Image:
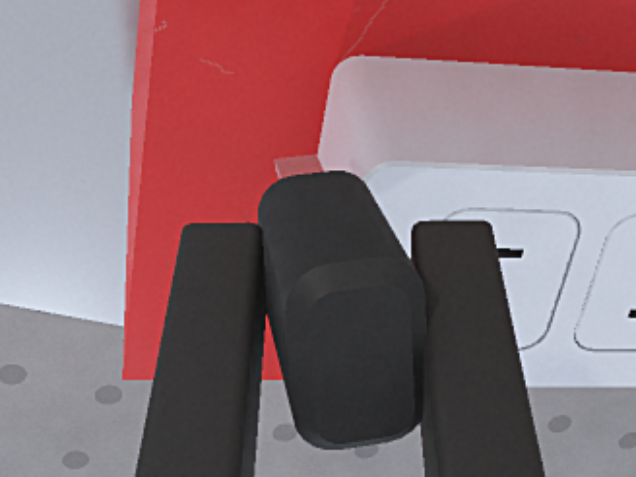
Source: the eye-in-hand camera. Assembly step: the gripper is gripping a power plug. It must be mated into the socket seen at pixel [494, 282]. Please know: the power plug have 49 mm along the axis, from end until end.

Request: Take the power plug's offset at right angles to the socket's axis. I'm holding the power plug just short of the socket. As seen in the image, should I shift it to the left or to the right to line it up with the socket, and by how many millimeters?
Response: To the right, 26.2 mm
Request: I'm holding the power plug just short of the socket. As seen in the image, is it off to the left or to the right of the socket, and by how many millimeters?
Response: To the left, 26.2 mm
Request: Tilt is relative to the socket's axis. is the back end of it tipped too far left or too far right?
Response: right
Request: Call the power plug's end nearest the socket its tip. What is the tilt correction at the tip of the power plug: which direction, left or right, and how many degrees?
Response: Right, 6°
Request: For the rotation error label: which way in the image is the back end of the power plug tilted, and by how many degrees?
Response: Right, 6°
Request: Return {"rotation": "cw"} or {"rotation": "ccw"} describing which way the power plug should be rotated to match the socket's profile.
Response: {"rotation": "cw"}
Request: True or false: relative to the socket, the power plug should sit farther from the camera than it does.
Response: True
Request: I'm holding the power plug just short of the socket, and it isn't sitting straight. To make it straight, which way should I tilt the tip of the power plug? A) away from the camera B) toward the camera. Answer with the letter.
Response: B
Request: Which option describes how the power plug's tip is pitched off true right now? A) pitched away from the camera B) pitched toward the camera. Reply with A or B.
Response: A
